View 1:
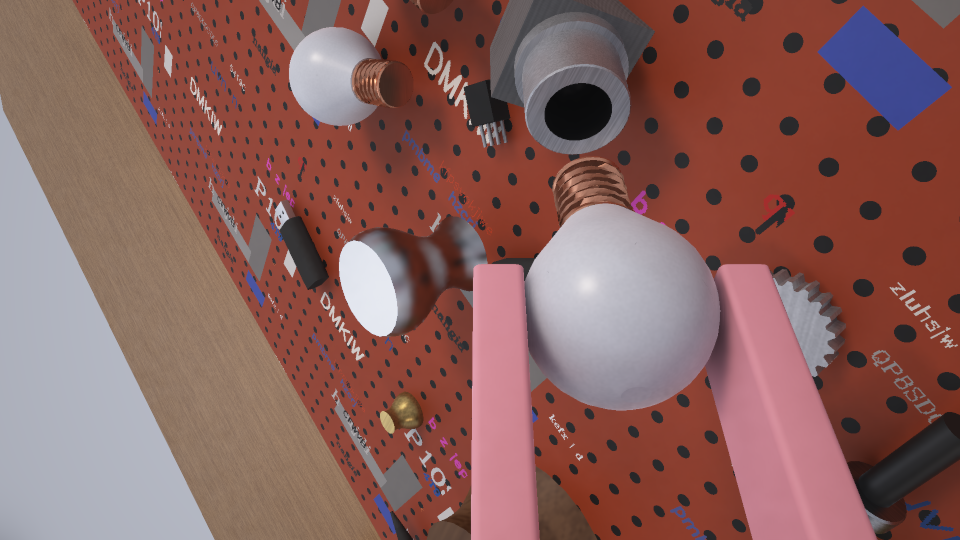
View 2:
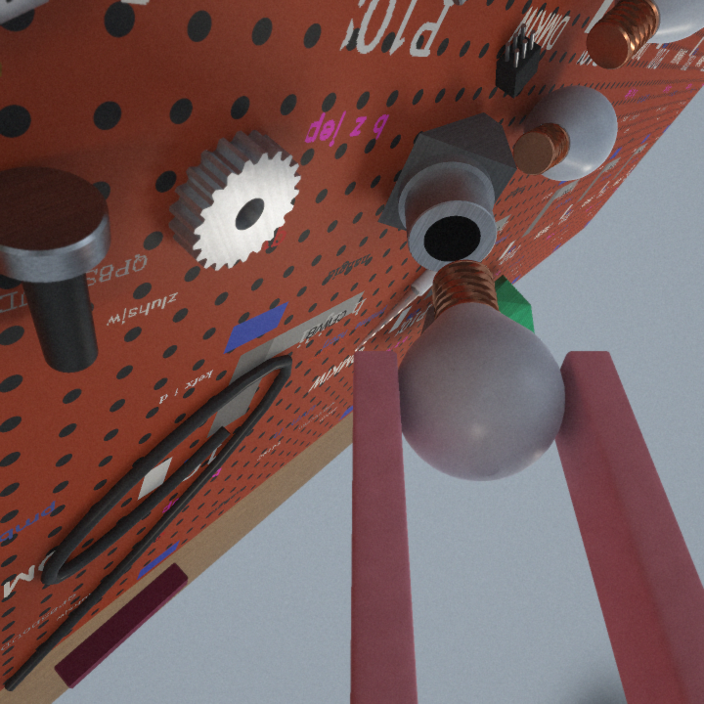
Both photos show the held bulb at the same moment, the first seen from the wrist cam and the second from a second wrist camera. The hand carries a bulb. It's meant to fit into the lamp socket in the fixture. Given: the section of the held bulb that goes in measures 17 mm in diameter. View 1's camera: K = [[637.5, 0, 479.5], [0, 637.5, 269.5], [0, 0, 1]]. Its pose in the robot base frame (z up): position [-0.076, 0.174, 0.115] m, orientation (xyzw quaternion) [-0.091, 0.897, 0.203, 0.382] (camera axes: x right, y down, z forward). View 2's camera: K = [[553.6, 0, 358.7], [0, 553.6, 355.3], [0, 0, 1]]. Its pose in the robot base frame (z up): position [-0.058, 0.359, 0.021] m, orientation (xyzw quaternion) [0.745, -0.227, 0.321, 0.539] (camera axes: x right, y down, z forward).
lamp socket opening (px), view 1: (578, 112)
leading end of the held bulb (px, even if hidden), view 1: (587, 182)
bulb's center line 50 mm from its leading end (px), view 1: (627, 357)
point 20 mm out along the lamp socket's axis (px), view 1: (586, 161)
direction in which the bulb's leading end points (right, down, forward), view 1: [-0.04, -0.74, 0.67]
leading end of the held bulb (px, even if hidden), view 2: (462, 281)
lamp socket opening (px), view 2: (452, 239)
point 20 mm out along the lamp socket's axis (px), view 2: (459, 283)
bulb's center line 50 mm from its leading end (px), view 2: (481, 437)
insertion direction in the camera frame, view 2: [0.00, -0.76, 0.65]
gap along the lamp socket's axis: 23.3 mm
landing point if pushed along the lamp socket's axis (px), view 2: (453, 230)
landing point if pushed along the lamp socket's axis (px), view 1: (577, 124)

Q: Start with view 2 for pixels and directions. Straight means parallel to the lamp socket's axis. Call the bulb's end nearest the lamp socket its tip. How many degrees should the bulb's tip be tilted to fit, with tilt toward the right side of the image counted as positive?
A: -2°

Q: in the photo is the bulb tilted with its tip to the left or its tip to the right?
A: right

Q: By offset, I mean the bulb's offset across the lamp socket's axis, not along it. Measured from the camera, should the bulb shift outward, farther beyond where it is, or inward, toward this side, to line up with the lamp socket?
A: Outward

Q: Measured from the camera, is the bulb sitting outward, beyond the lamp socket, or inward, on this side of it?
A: Inward

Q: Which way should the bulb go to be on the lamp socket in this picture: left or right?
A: left

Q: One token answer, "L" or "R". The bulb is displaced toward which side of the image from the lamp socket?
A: R

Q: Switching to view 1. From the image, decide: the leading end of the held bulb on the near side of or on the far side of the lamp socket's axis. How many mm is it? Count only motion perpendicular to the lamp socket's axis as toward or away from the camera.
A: far side, 3.5 mm

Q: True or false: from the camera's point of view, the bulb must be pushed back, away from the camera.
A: False
